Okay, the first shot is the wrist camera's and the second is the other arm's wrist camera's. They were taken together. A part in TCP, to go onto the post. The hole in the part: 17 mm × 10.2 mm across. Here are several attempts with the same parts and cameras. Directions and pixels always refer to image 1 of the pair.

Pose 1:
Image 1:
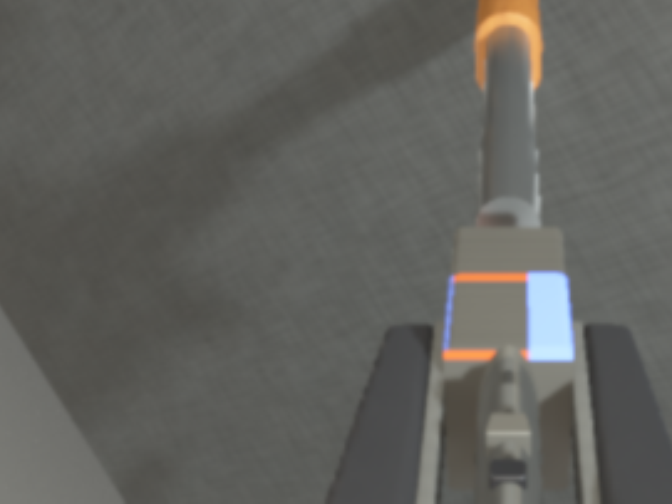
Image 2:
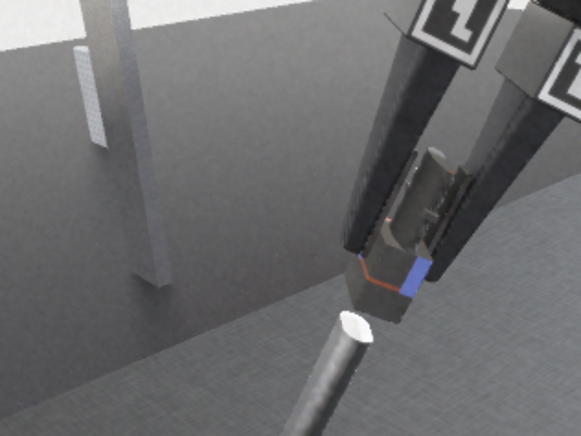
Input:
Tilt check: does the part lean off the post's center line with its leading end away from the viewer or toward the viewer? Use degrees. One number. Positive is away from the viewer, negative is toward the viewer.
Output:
0
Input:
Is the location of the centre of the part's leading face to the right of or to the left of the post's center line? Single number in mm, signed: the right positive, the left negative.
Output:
0.0
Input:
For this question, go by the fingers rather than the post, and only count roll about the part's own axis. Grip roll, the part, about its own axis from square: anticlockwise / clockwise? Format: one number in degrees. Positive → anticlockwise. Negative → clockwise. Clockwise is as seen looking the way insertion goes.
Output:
0

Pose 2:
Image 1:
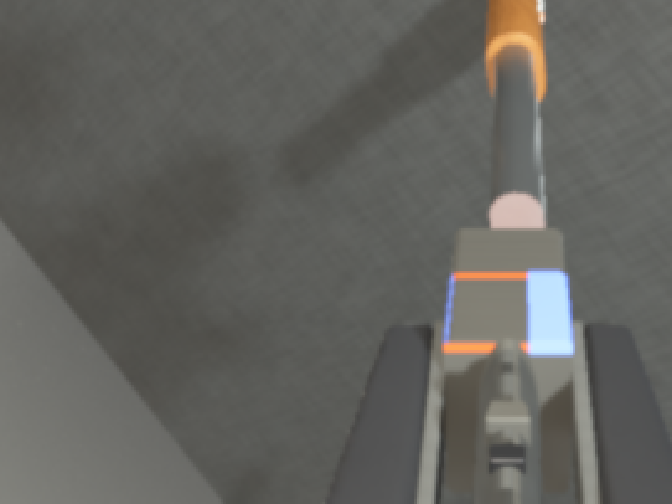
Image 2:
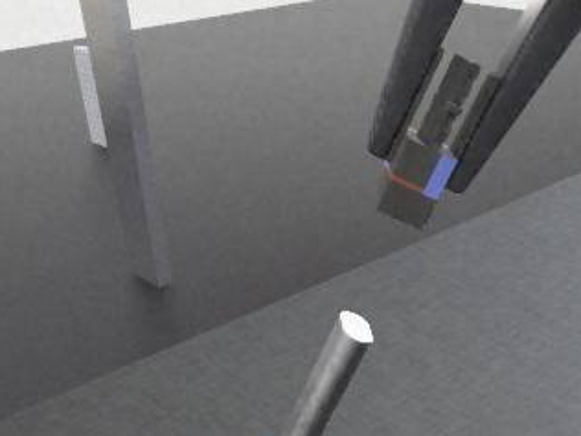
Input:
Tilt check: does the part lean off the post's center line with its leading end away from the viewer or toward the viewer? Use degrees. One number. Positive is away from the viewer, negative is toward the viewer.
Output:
3
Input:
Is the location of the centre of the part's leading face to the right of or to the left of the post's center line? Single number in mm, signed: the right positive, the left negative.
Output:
-1.5
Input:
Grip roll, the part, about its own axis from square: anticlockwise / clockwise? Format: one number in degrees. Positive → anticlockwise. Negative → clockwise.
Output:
0

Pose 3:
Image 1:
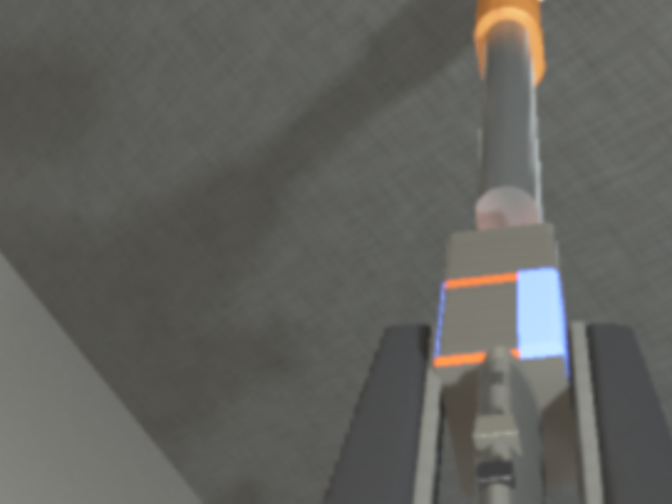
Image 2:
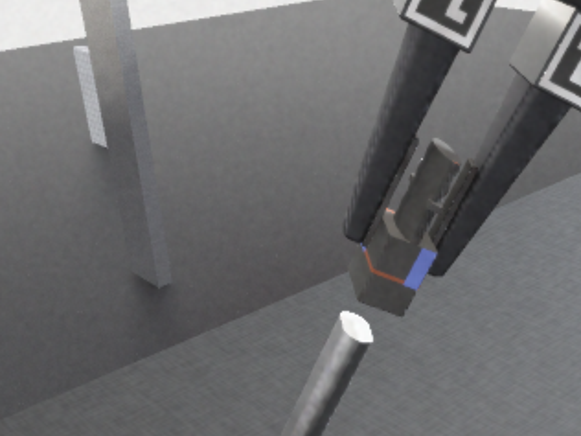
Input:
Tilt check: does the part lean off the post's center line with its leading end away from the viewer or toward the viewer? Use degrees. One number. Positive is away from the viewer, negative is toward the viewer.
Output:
0
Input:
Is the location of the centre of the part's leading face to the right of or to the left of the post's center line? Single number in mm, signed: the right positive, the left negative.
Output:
0.1
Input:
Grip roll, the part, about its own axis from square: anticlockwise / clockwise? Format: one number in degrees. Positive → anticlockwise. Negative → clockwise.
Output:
8
